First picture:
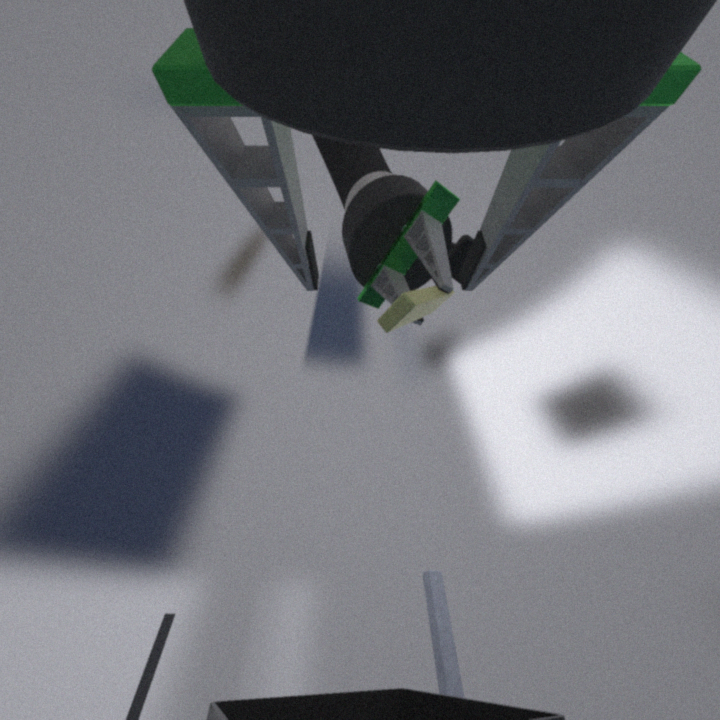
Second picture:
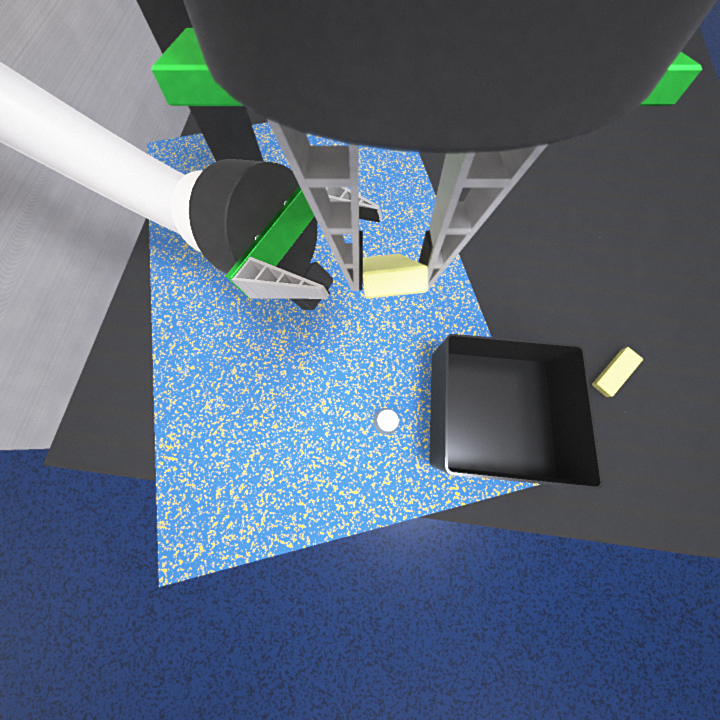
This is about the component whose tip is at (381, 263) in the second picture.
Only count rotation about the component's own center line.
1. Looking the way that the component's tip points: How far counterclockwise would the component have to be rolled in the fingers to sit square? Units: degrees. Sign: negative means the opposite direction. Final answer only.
-6
